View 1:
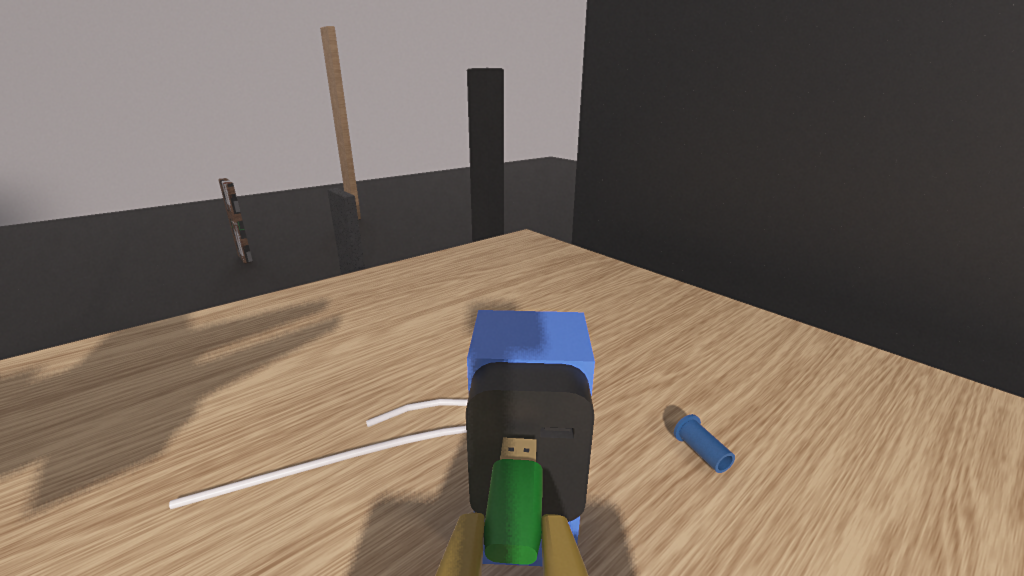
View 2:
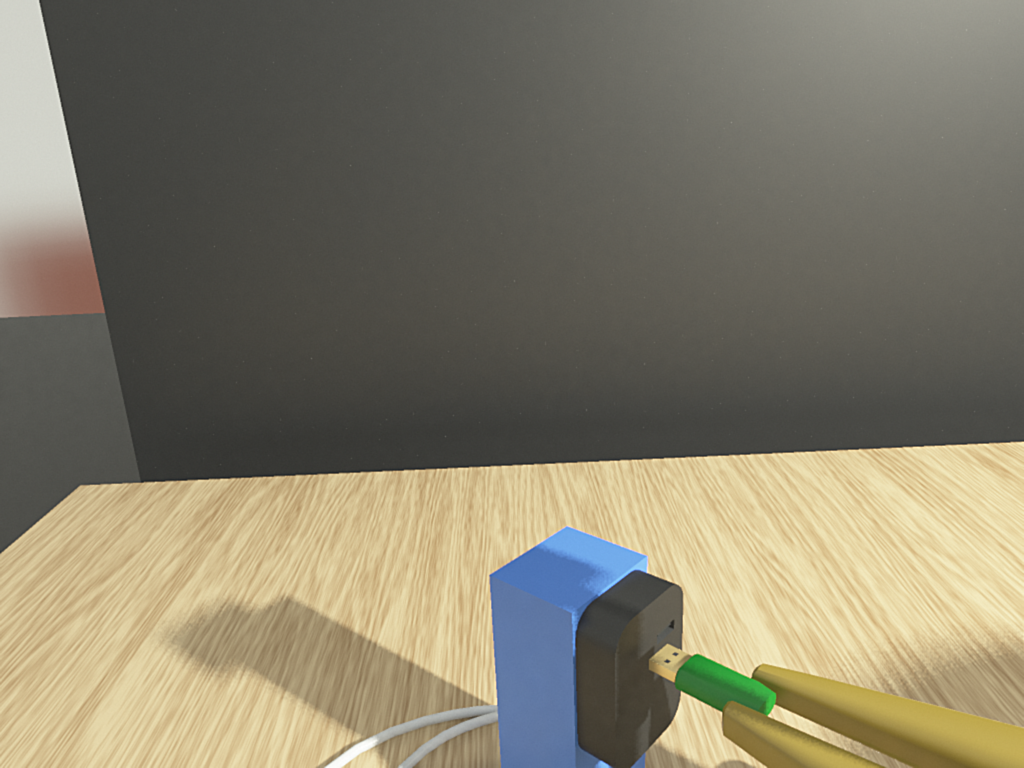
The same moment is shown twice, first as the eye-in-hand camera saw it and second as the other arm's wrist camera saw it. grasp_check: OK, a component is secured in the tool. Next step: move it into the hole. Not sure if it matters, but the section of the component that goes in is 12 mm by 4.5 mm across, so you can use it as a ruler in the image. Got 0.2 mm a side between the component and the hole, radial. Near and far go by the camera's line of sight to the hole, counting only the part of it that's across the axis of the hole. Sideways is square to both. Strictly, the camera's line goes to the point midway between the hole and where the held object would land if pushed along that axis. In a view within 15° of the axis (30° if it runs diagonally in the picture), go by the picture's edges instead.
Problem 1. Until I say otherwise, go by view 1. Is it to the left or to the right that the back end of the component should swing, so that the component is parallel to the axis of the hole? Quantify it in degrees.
Right, 2°

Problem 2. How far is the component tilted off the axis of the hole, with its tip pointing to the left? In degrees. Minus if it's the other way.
-2

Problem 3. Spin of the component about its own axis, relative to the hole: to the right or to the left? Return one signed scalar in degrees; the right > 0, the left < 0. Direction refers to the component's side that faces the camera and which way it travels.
0
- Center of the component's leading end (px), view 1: (519, 442)
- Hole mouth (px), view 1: (557, 432)
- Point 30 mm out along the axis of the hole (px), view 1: (562, 502)
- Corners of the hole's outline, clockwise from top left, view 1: (540, 427), (574, 428), (573, 438), (540, 437)
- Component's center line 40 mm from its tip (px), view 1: (511, 547)
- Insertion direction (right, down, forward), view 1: [0.04, -0.41, 0.91]
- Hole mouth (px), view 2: (665, 631)
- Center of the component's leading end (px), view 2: (657, 656)
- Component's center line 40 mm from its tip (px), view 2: (760, 706)
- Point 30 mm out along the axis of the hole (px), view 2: (738, 663)
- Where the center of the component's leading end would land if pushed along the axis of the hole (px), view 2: (646, 650)
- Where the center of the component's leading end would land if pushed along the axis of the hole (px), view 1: (520, 432)
